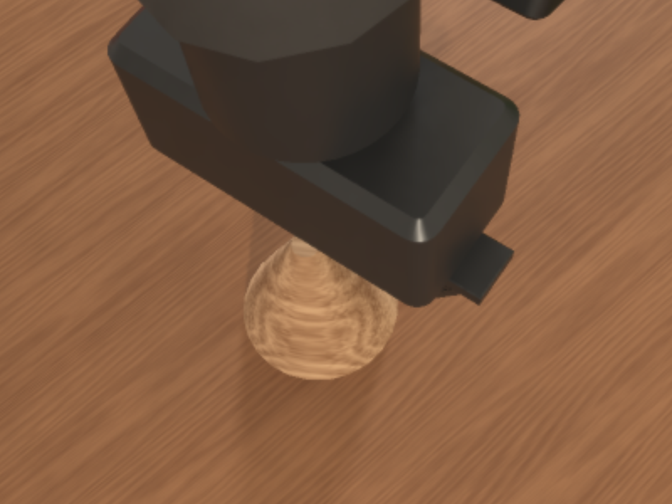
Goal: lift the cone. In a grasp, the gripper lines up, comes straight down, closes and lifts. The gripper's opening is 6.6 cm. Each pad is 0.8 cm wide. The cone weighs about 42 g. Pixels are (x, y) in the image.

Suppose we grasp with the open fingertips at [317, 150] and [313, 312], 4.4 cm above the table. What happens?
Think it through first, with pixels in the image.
Way in: clear.
The fingers overlap it by 1.5 cm from their tips.
Width at the pads: 2.2 cm
Once gripped, the pads press on it about 25° from head-on.
Weight: about 42 g
Center of mass: [316, 289], 0.2 cm horizontally from the middle of where it's gripped
The pads can hold that.
Answer: It's held firmly, and lifts cleanly.
